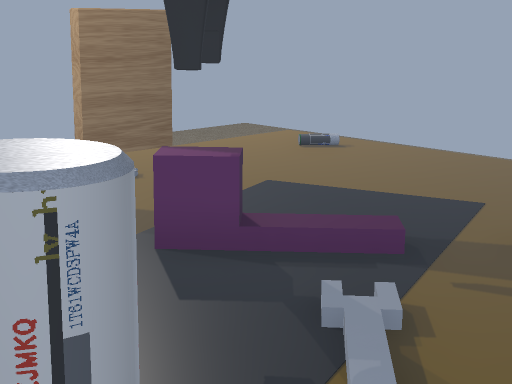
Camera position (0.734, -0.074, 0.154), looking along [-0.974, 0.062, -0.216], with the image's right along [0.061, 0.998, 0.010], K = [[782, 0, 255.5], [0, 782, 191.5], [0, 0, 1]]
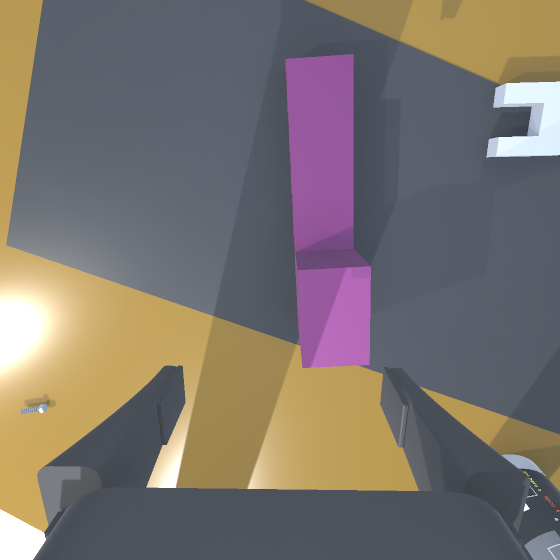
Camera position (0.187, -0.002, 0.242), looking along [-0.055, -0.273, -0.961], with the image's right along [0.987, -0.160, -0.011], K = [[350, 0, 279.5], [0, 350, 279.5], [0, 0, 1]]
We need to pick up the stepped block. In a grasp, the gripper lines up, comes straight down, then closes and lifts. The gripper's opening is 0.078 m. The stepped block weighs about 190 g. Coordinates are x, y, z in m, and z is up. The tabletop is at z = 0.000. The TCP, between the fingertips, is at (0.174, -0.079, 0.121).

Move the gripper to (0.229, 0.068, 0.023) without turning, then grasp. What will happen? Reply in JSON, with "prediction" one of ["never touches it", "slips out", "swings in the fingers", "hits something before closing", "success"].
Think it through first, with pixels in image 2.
Open fingertips: (267, 33) and (411, 33)
Their height above the table: 0.023 m
Way in: clear.
Between the pads: nothing. They close 0.006 m short of it.
Answer: {"prediction": "never touches it"}

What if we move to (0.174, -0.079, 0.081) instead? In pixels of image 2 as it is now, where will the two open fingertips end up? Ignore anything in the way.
(204, 339) and (359, 341)

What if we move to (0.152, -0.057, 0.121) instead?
(113, 340) and (316, 342)

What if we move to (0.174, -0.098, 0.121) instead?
(195, 423) and (385, 425)

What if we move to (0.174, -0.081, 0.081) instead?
(206, 343) and (360, 344)

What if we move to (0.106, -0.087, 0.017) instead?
(132, 322) and (243, 323)

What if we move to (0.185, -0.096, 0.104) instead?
(226, 392) and (398, 394)

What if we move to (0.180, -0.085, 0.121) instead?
(202, 394) and (397, 396)

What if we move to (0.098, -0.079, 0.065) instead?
(78, 346) and (217, 347)
